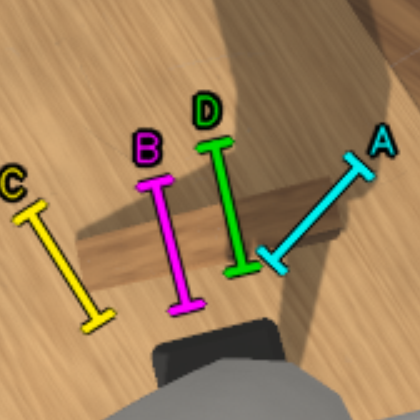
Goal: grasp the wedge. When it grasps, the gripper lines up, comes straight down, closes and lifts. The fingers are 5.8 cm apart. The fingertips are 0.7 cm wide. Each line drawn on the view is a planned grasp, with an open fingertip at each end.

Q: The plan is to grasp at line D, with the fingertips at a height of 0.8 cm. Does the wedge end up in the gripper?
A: Yes.
